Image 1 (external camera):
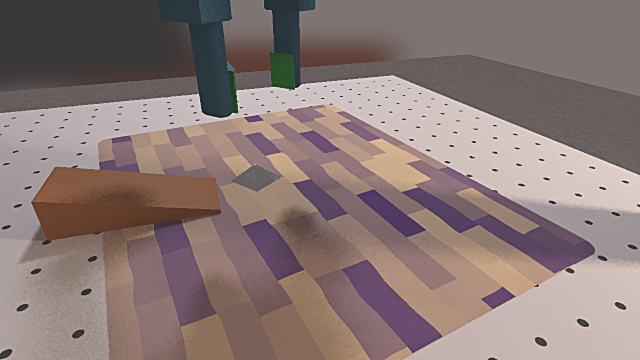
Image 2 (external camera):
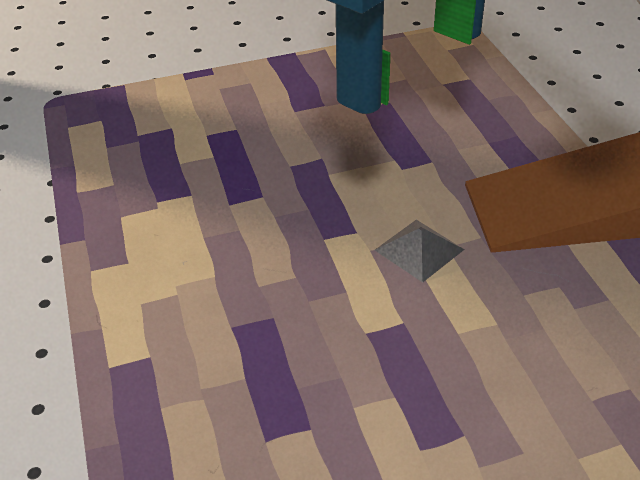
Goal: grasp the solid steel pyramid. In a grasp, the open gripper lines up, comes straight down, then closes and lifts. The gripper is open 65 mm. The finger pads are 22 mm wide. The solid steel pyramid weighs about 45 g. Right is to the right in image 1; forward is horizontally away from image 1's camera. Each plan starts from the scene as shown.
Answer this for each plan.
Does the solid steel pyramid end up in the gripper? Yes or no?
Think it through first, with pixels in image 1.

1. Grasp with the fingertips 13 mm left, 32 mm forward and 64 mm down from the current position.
Open fingertips: [227, 173] and [274, 145]
Their height above the table: 23 mm
Way in: clear.
Between the pads: nothing. They close 8 mm short of it.
Answer: No

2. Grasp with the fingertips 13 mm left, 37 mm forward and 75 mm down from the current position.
Open fingertips: [231, 182] and [276, 154]
Their height above the table: 11 mm
Way in: clear.
The fingers overlap it by 4 mm from their tips.
They meet a corner or a slope.
That's too steep for friction to hold.
Answer: No
